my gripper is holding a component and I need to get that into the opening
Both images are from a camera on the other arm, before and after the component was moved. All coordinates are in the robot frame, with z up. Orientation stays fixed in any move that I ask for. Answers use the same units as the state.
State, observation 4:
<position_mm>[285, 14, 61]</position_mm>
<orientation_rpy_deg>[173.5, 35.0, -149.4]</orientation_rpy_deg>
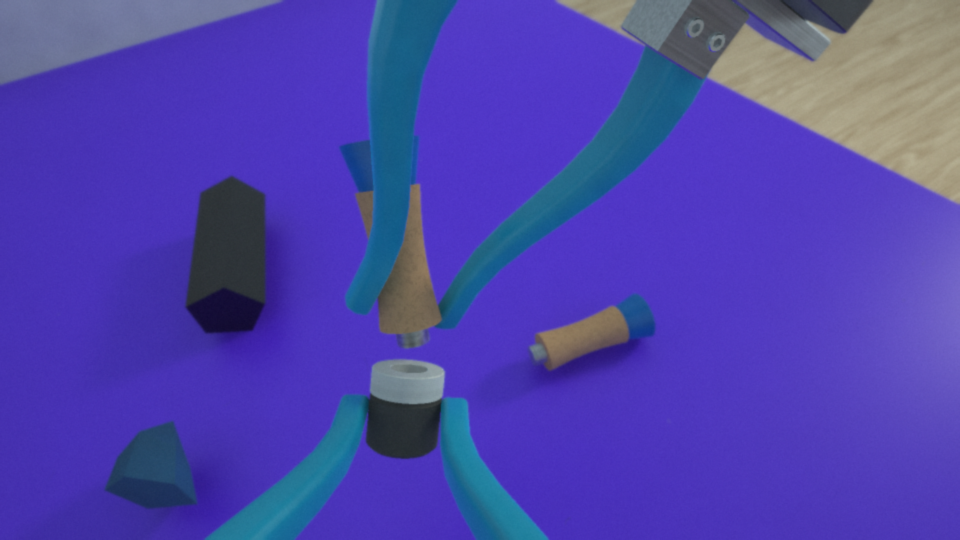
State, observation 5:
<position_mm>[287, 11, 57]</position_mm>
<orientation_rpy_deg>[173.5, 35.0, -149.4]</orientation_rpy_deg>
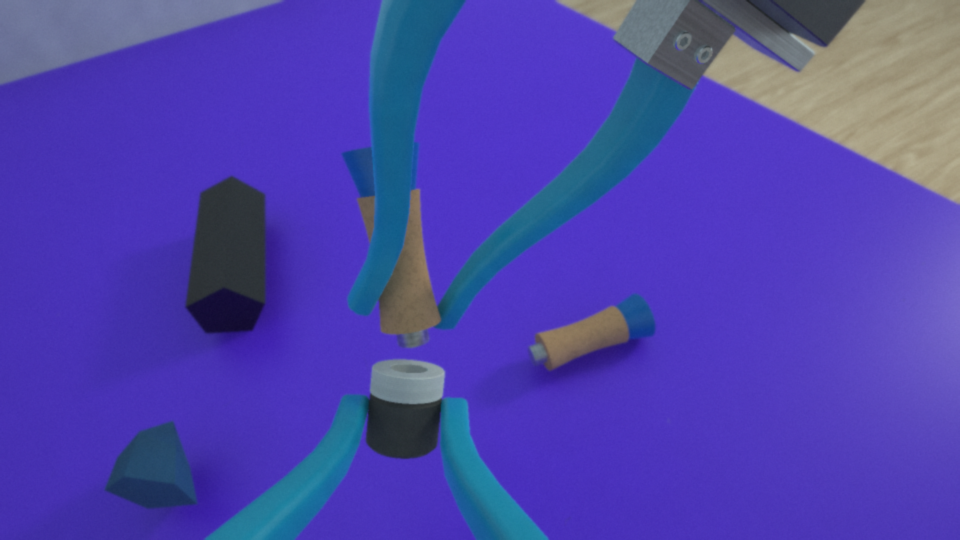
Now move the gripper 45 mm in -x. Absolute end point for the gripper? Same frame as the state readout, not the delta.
[242, 11, 57]
